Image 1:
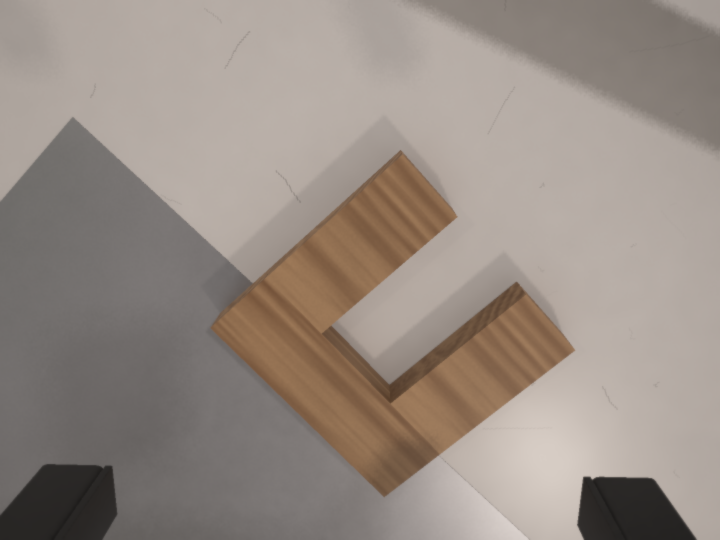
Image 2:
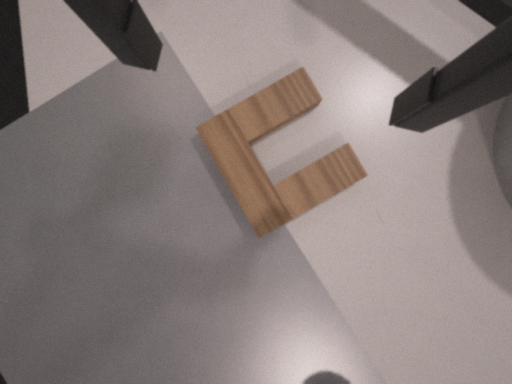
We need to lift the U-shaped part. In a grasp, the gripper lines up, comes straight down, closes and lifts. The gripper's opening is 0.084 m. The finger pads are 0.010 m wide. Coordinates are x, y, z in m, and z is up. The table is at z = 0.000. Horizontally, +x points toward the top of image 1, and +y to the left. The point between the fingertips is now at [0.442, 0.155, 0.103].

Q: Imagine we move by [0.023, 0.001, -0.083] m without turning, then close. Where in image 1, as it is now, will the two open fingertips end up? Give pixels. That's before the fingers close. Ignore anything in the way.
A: [209, 251] and [496, 257]

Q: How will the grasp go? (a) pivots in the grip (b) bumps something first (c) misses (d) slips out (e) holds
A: c

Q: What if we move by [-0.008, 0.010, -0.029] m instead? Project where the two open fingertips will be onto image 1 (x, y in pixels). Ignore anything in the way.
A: [123, 443] and [494, 451]
